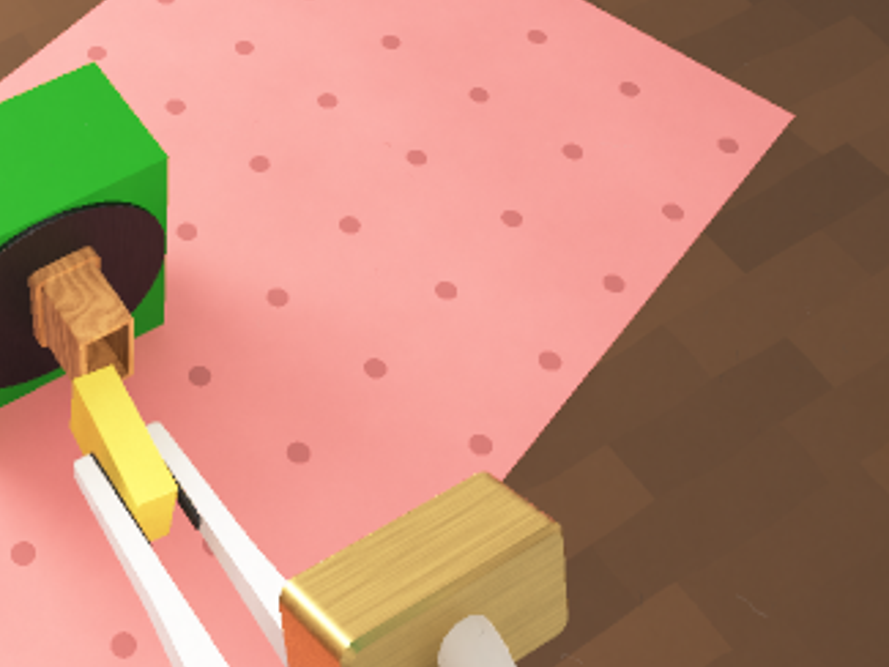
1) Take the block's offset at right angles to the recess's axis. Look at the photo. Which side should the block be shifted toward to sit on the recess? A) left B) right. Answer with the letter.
B
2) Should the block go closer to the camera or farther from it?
Closer
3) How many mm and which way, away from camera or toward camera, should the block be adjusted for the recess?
10 mm toward the camera.
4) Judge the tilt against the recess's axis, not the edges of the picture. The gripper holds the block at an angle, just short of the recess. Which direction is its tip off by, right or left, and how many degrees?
Right, 5 degrees
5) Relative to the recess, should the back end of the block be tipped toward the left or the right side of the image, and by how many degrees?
Toward the right side, 5 degrees
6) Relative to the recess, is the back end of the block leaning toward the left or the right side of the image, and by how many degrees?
Toward the left side, 5 degrees
